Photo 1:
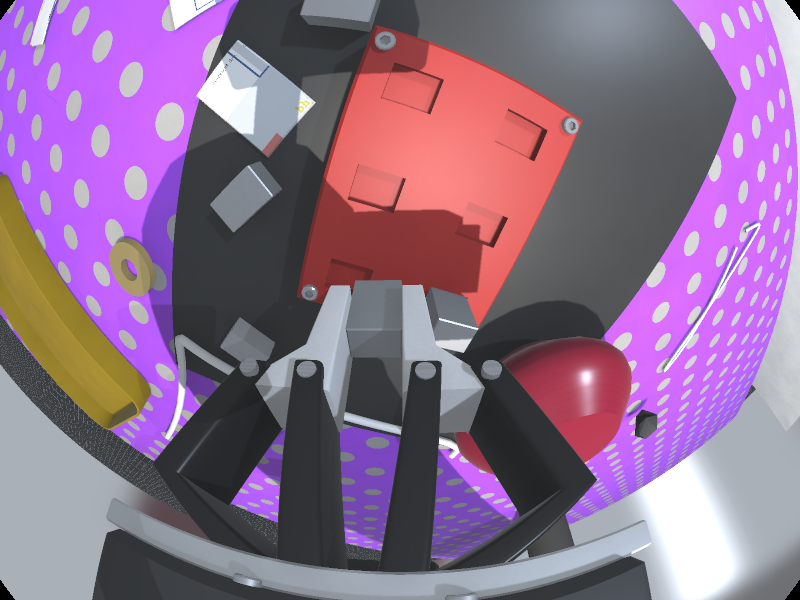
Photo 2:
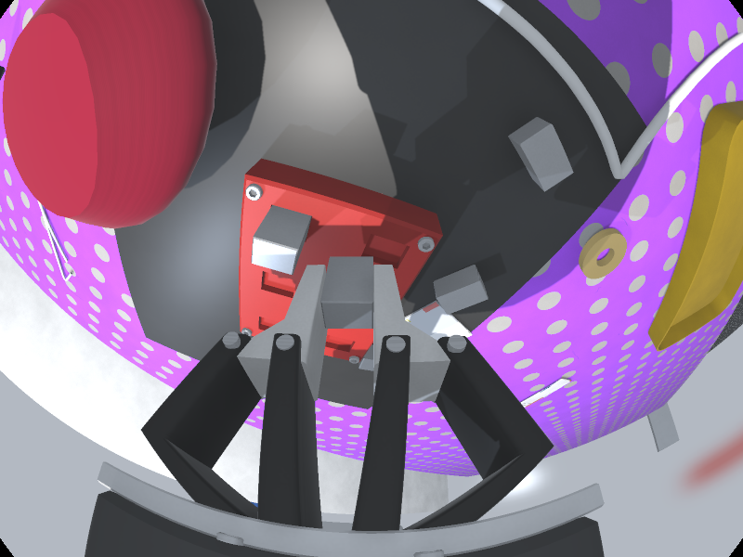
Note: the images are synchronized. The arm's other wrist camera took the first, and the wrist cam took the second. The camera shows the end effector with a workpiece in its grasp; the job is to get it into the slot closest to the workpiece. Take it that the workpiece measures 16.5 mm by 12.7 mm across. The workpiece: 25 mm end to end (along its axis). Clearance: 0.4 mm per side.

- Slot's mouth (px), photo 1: (348, 278)
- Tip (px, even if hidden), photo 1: (379, 293)
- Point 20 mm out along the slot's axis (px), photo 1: (341, 306)
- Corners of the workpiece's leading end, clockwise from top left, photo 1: (356, 280), (400, 280), (400, 306), (359, 306)
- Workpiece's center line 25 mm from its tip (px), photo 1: (375, 343)
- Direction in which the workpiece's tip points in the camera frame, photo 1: [0.00, -0.62, 0.79]
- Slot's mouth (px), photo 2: (384, 252)
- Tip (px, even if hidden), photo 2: (352, 269)
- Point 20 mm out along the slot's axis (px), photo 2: (384, 285)
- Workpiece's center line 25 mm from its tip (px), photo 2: (348, 315)
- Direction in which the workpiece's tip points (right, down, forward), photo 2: [0.00, -0.62, 0.79]
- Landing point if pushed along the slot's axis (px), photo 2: (354, 250)
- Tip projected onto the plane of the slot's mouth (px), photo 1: (380, 278)

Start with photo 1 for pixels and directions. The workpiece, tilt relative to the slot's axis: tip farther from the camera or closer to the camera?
Closer

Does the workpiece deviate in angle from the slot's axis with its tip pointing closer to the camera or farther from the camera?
Closer

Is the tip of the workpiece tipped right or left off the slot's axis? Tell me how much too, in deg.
Right, 1 degree

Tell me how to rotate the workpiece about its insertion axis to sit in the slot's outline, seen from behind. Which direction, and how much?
Clockwise, 20 degrees

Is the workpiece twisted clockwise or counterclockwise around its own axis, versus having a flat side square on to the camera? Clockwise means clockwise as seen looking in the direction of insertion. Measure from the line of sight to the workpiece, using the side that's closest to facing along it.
Counterclockwise

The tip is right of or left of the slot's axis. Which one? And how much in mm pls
Right, 12.6 mm

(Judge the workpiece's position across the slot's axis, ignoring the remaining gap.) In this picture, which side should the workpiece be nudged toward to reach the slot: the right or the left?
It should be nudged toward the left.
